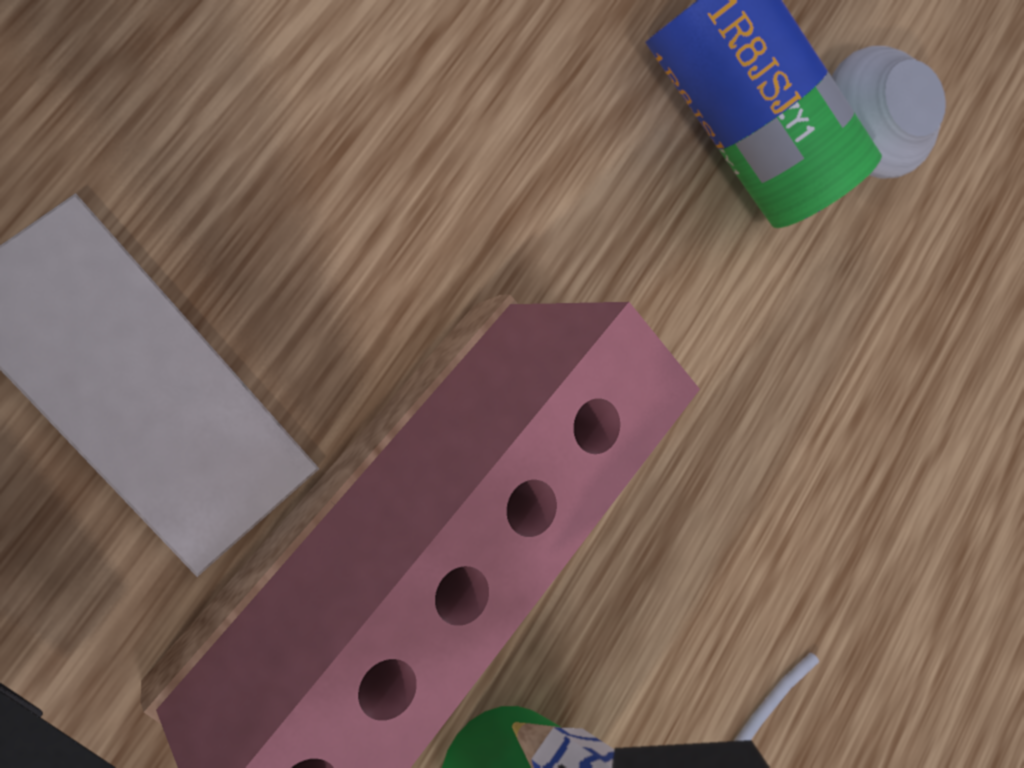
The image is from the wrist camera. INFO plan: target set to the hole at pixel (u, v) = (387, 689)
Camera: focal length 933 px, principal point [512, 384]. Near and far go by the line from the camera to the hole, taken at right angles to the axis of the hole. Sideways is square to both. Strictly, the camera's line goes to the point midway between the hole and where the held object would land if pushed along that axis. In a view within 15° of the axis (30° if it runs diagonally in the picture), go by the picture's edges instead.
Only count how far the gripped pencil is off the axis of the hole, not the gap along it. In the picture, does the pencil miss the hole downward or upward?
It misses upward in the picture.
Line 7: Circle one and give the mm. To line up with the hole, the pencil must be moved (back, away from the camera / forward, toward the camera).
Forward, toward the camera, 5.8 mm
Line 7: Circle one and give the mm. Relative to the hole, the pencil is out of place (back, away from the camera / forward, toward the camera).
Back, away from the camera, 5.8 mm
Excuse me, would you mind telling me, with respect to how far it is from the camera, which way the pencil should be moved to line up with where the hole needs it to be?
Nearer the camera
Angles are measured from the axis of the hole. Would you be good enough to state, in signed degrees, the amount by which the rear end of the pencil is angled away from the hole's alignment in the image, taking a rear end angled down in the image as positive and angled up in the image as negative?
-1.7°
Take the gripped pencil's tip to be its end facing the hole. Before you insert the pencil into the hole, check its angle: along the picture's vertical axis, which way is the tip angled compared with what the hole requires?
Down
